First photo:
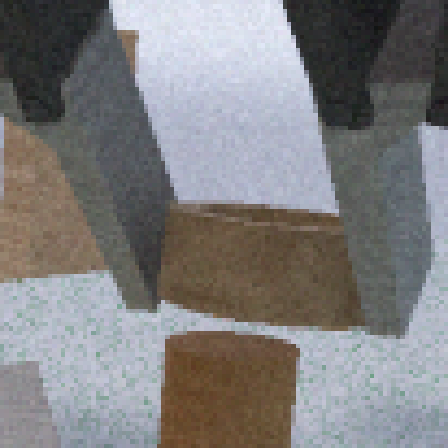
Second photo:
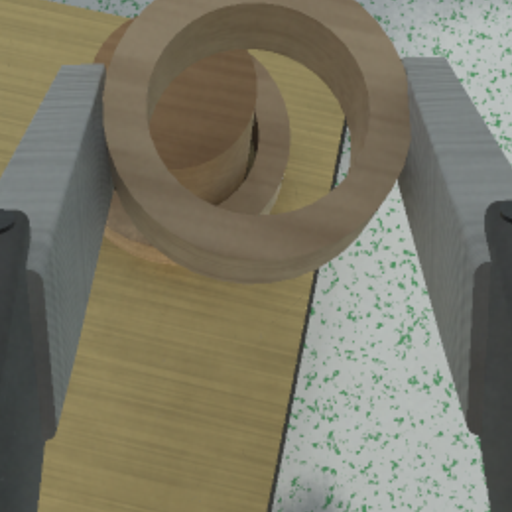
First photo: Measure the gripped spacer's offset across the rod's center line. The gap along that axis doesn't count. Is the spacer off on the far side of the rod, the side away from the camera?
No

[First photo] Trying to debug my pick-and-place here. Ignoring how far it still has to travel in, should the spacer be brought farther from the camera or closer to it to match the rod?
Farther

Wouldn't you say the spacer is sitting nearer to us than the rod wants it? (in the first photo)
Yes

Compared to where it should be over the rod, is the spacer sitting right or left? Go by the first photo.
right

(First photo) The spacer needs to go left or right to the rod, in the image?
Left

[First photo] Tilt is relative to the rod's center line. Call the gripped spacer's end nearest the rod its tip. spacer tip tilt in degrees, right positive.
-3

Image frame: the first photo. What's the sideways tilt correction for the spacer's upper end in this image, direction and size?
Left, 3°

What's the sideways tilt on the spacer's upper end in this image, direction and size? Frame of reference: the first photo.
Right, 3°
